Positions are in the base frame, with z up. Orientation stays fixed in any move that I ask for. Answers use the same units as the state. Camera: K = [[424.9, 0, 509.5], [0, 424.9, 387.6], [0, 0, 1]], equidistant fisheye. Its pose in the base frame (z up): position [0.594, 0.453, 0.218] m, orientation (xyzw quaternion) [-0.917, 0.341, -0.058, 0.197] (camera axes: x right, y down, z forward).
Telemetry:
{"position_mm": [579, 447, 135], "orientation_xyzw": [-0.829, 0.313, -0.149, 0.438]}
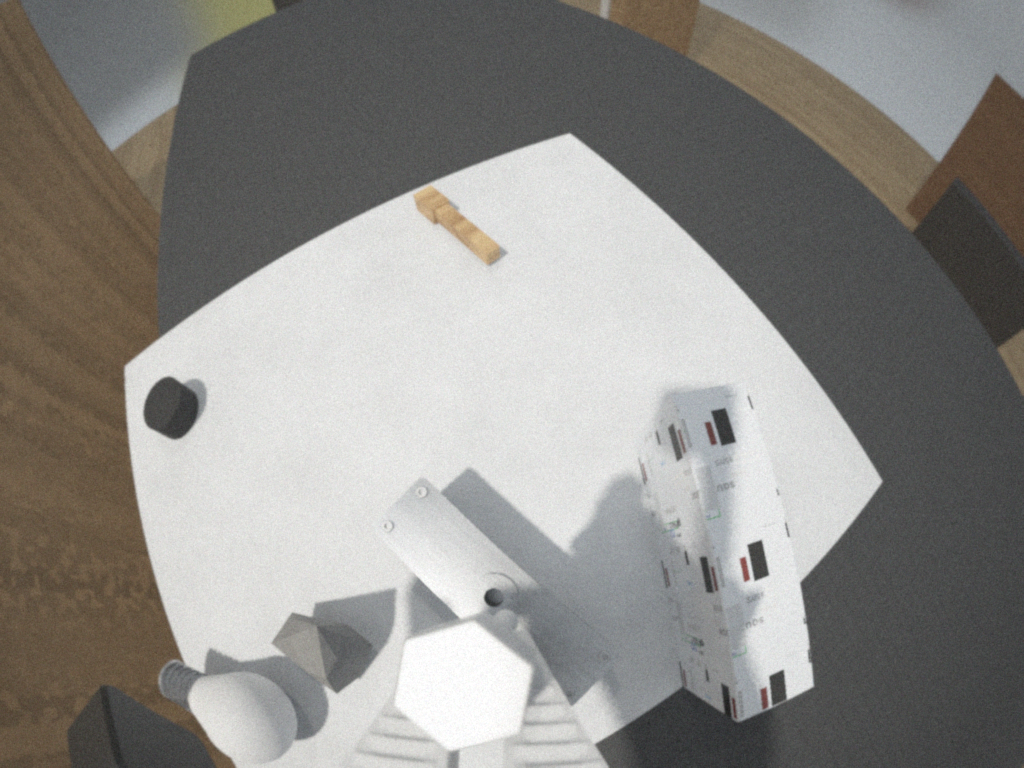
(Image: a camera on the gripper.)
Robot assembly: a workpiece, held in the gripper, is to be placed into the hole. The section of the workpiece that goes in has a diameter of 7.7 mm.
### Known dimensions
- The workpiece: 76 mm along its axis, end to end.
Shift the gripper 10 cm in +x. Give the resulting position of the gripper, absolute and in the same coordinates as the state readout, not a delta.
[679, 447, 135]
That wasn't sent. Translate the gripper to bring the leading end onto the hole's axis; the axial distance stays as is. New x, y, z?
[577, 454, 135]
